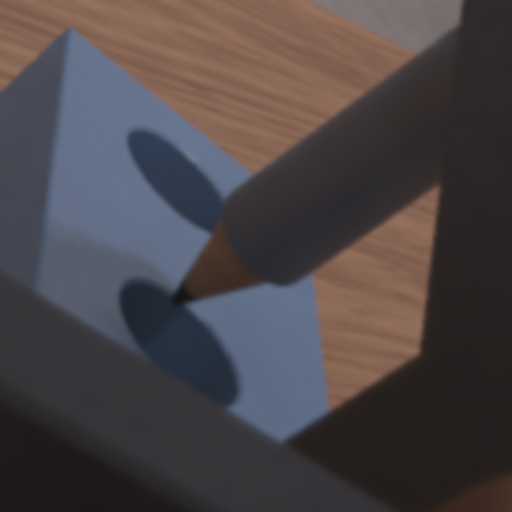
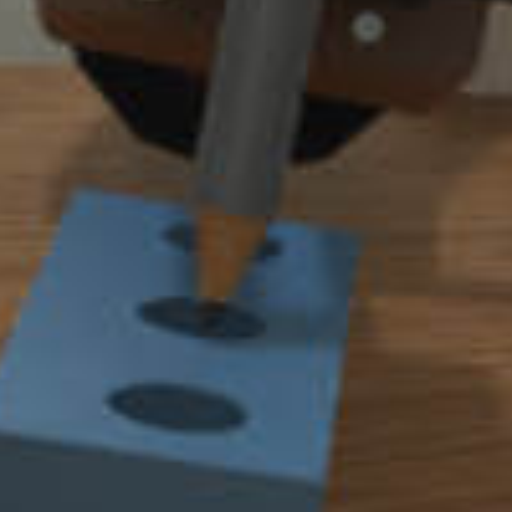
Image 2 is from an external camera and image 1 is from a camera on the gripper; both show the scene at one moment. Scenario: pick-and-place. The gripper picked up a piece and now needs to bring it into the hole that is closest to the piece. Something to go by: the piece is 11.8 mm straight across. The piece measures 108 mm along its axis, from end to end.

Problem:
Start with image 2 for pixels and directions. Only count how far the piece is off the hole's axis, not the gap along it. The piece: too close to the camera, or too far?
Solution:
Too close
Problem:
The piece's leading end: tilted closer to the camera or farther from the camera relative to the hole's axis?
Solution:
closer
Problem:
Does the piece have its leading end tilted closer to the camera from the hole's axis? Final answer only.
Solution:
yes
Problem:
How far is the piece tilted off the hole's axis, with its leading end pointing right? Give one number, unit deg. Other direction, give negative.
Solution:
-3
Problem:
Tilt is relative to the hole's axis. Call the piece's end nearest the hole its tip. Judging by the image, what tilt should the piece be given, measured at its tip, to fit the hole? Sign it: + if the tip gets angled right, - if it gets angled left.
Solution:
3°
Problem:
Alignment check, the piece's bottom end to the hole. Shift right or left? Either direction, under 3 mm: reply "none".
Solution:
none
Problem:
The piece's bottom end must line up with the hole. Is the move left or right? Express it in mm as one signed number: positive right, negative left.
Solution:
-1
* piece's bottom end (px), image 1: (175, 300)
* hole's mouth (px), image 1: (181, 341)
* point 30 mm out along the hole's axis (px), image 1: (387, 151)
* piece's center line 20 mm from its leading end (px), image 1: (298, 212)
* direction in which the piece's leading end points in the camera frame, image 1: [-0.73, 0.54, 0.42]
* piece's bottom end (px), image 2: (208, 330)
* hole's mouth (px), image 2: (202, 316)
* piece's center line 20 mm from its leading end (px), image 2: (239, 177)
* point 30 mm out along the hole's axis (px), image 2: (234, 93)
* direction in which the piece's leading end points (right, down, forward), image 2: [-0.19, 0.98, 0.01]
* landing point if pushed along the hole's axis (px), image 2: (208, 333)
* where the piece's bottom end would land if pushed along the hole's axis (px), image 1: (172, 303)
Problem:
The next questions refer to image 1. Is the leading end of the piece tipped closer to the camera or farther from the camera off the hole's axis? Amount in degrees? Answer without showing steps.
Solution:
19° farther
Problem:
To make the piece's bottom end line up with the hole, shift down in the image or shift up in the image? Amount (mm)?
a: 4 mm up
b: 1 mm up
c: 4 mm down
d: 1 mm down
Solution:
c
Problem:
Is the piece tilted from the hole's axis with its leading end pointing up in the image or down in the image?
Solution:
up
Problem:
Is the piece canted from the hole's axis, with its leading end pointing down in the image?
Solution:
no
